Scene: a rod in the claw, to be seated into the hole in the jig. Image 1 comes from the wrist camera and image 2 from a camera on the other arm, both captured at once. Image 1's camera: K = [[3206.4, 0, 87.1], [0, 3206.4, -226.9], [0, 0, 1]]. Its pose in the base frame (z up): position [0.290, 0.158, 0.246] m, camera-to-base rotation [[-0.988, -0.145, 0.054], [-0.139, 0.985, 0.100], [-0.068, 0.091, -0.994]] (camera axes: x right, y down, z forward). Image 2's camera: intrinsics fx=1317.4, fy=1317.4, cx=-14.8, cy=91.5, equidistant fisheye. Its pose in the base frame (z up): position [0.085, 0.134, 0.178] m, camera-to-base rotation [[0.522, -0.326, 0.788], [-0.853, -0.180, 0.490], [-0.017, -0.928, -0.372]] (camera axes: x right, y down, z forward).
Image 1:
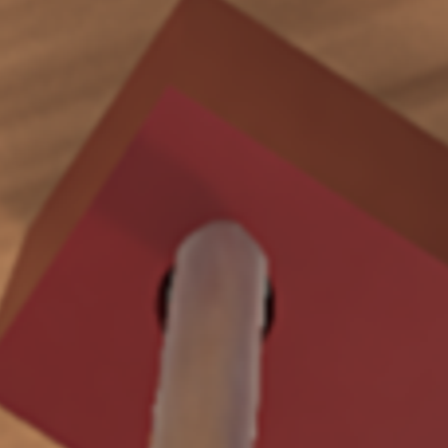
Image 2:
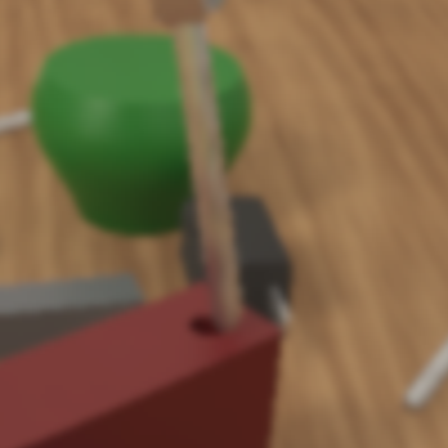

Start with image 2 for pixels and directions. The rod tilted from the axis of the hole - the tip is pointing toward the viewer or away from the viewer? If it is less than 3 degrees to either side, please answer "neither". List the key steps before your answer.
If it were straight, the rod would be seen about 58° from end-on
It's seen about 62° from end-on
Its tail end leans 62 - 58 = 4° away from the viewer, so its tip points toward the viewer
Final answer: toward
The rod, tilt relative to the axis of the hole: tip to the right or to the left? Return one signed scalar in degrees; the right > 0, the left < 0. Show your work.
Tip at (228, 328)
50 mm back along its center line: (196, 80)
If it were straight, that would be at (245, 84)
The difference has a component of 49.2 px to the left
At about 5.65 px/mm, that's 49.2 / 5.65 = 8.7 mm
Its tail end leans asin(8.7 / 50) = 10° that way, so its tip points to the right
Final answer: 10
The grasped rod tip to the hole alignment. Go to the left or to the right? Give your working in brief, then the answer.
Tip at (228, 328), hole at (208, 325)
Gap along the axis ≈ 0.5 mm
Pushed straight in, it lands at (228, 330)
Its miss has a component of 19.9 px to the right
Scale that way ≈ 5.19 px/mm
Offset = 19.9 / 5.19 = 3.8 mm
Final answer: left
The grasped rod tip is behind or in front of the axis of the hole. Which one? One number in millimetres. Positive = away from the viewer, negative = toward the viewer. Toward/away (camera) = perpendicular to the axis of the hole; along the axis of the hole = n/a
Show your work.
Image 2: tip at (228, 328), hole at (208, 325)
Image 1: tip at (222, 246), hole at (215, 305)
Let g be the gap along the axis, d the offset away from image 2's camera, and s the offset to the right in image 2
s ≈ 3.8 mm
In image 2 it looks -0.3 mm out along the axis: 0.85 g + 0.53 d = -0.3
In image 1 it looks 0.0 mm across the axis (right is positive): -0.95 d - 0.31 s = 0.0
Solving: g = 0.4 mm, d = -1.2 mm
Final answer: -1.2
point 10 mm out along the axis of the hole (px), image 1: (210, 347)
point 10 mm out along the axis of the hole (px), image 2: (211, 280)
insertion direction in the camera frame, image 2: [0.02, 0.93, 0.37]
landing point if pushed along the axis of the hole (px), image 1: (222, 244)
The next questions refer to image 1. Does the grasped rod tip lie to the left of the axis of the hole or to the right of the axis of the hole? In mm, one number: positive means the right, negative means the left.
0.5
